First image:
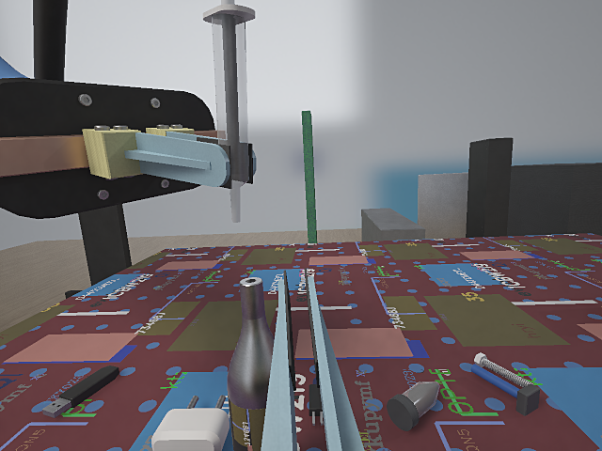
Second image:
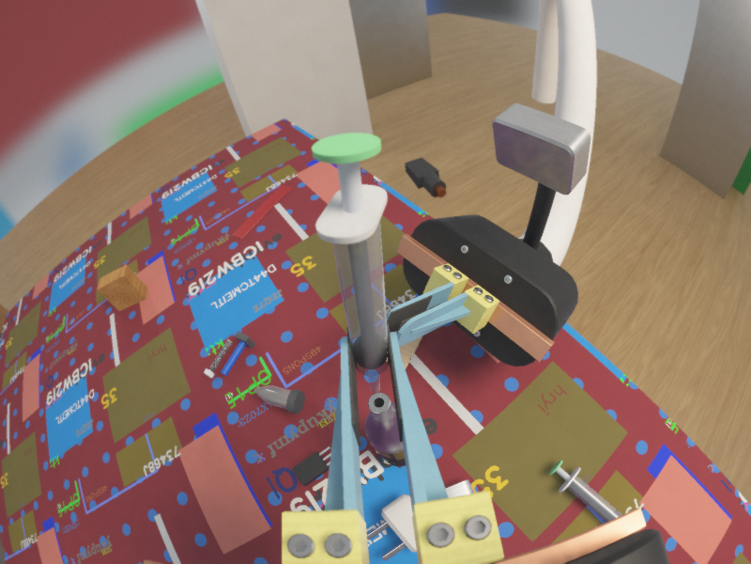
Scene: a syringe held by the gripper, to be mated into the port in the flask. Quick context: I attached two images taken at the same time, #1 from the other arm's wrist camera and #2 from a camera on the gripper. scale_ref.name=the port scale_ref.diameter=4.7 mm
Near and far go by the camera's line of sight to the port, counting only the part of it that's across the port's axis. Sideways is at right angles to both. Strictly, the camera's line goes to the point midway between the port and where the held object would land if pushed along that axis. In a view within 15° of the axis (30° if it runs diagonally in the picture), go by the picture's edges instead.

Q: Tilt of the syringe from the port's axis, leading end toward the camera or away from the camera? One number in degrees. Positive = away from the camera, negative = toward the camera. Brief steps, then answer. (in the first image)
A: If it were straight, the syringe would be seen about 82° from end-on
It's seen about 71° from end-on
Its rear end leans 82 - 71 = 11° toward the camera, so its leading end points away from the camera
Final answer: 11
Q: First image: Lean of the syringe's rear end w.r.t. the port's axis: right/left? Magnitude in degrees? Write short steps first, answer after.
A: Leading end at (236, 221)
50 mm back along its center line: (231, 94)
If it were straight, that would be at (225, 97)
The difference has a component of 6.9 px right
At about 2.67 px/mm, that's 6.9 / 2.67 = 2.6 mm
Its rear end leans asin(2.6 / 50) = 3° that way, so its leading end points left
Final answer: Right, 3°
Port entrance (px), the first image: (250, 280)
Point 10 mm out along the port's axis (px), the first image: (249, 259)
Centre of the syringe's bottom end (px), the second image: (375, 388)
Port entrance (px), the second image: (379, 402)
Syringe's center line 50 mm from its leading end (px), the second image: (363, 292)
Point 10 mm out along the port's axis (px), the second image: (375, 395)
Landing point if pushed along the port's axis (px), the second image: (384, 409)
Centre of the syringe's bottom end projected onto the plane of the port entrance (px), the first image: (241, 281)
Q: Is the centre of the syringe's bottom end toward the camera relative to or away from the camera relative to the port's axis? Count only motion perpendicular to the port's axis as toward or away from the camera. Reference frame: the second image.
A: Toward
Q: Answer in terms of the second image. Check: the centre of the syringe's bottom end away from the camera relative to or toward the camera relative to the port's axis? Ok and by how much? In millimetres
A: Toward, 3.9 mm
